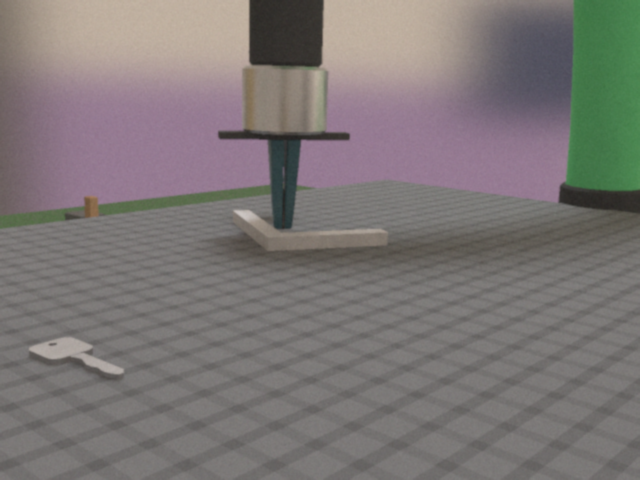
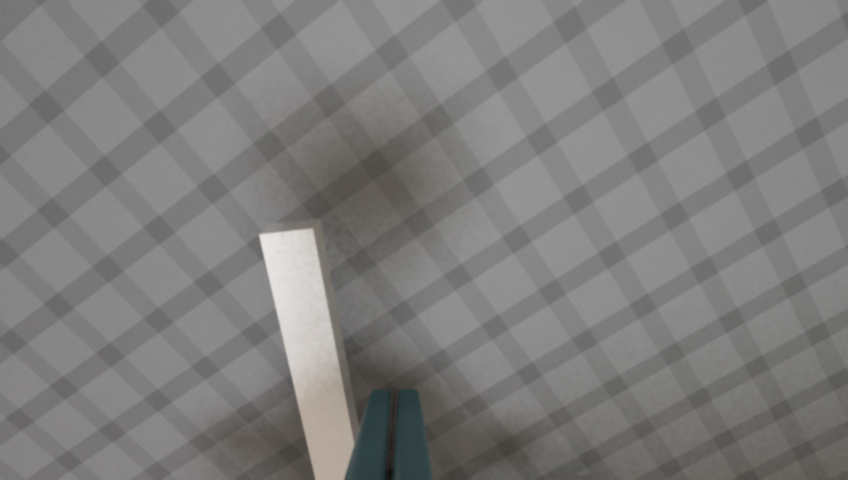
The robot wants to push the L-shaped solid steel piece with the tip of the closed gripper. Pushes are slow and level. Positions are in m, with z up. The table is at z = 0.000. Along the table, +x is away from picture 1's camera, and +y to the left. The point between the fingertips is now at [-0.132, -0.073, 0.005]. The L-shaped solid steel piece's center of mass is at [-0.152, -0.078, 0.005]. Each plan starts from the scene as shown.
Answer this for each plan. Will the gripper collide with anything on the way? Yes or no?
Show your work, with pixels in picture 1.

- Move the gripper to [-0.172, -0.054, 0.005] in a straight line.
Path of the gripper's tip: [282, 228] to [255, 238]
Height above the table: 0.005 m to 0.005 m
After 0.009 m, a finger hits the L-shaped solid steel piece at [268, 224].
Answer: Yes

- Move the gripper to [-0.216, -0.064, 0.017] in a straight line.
Path of the gripper's tip: [282, 228] to [265, 234]
Height above the table: 0.005 m to 0.017 m
After 0.015 m, a finger hits the L-shaped solid steel piece at [271, 225].
Answer: Yes

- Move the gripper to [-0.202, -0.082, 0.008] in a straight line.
Path of the gripper's tip: [282, 228] to [290, 242]
Height above the table: 0.005 m to 0.008 m
After 0.030 m, a finger hits the L-shaped solid steel piece at [276, 229].
Answer: Yes
